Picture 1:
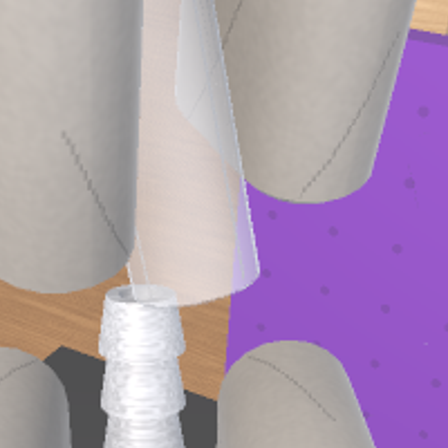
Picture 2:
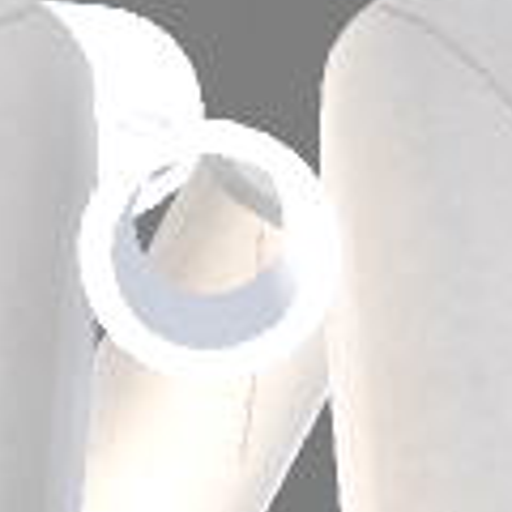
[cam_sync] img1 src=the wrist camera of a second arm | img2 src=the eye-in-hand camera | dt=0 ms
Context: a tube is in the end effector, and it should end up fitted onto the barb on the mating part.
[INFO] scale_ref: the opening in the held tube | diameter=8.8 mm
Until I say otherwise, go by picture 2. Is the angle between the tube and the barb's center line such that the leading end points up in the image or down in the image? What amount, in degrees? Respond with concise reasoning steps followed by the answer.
Leading end at (209, 218)
20 mm back along its center line: (209, 242)
If it were straight, that would be at (284, 270)
The difference has a component of 29.1 px up in the image
At about 20.47 px/mm, that's 29.1 / 20.47 = 1.4 mm
Its rear end leans asin(1.4 / 20) = 4° that way, so its leading end points down in the image
Answer: down, 4°
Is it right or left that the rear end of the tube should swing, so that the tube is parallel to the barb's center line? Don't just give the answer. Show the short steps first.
Leading end at (209, 218)
20 mm back along its center line: (209, 242)
If it were straight, that would be at (284, 270)
The difference has a component of 73.5 px left
At about 20.26 px/mm, that's 73.5 / 20.26 = 3.6 mm
Its rear end leans asin(3.6 / 20) = 10° that way, so its leading end points right
Answer: right
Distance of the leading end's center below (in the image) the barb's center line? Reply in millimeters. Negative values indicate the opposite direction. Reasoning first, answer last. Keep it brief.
Leading end at (209, 218), barb at (144, 144)
Gap along the axis ≈ 1.3 mm
Pushed straight on, it lands at (205, 216)
Its miss has a component of 72.6 px down in the image
Scale that way ≈ 16.85 px/mm
Offset = 72.6 / 16.85 = 4.3 mm
Answer: 4.3
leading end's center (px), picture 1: (196, 285)
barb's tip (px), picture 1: (140, 293)
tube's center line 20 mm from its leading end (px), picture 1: (150, 54)
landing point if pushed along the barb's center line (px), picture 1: (196, 299)
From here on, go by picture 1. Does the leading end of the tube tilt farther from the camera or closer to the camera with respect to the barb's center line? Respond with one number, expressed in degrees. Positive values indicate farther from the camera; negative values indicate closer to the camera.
1
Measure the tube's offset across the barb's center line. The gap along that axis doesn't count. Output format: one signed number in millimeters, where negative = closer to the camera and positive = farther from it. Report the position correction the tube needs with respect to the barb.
2.1
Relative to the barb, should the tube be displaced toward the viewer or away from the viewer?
Away from the viewer
